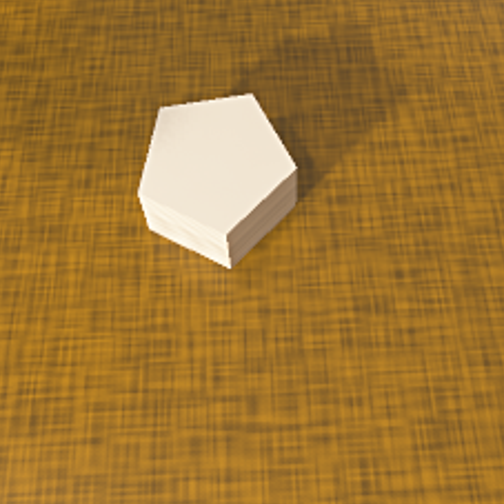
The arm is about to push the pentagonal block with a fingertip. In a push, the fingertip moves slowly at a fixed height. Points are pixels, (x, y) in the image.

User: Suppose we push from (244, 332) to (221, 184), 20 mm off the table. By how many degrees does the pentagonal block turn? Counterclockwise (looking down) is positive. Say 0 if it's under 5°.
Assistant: 0

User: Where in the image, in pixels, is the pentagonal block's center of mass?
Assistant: (217, 177)

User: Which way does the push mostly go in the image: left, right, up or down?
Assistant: up
